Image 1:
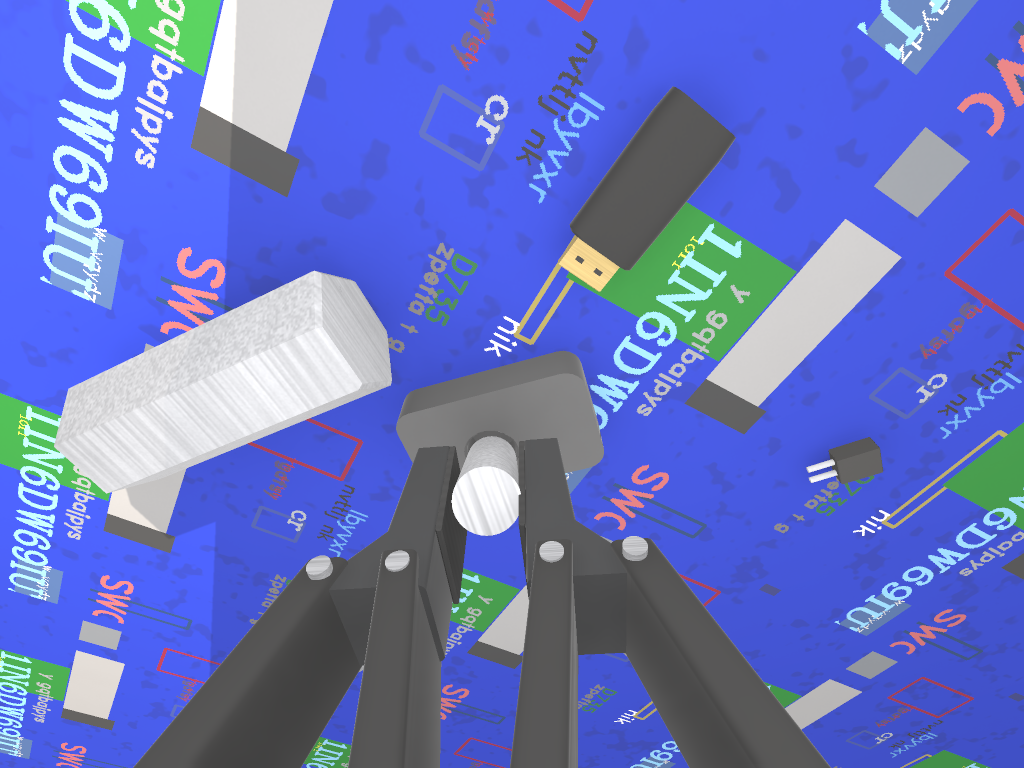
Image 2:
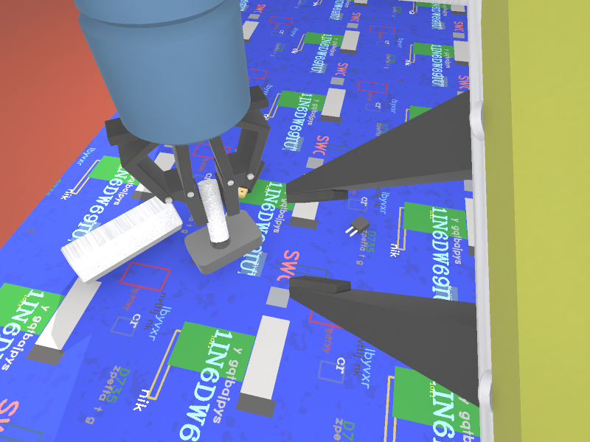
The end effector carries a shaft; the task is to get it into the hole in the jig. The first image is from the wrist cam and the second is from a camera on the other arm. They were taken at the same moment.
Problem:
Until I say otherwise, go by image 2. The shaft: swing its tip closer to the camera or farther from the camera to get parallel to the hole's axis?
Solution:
Farther
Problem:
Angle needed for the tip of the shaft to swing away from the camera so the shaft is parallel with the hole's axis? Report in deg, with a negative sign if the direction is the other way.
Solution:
+29
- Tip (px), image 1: [491, 460]
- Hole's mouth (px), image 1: [491, 452]
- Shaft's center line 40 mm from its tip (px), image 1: [487, 491]
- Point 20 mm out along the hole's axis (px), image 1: [488, 497]
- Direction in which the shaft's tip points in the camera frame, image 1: [-0.01, -0.04, 1.00]
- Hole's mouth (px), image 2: [220, 241]
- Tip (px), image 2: [220, 238]
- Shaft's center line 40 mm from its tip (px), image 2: [209, 192]
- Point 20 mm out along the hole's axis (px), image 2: [216, 226]
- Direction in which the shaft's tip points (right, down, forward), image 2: [0.12, 0.92, 0.38]
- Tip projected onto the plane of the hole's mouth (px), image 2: [220, 241]
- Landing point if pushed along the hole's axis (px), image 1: [492, 452]
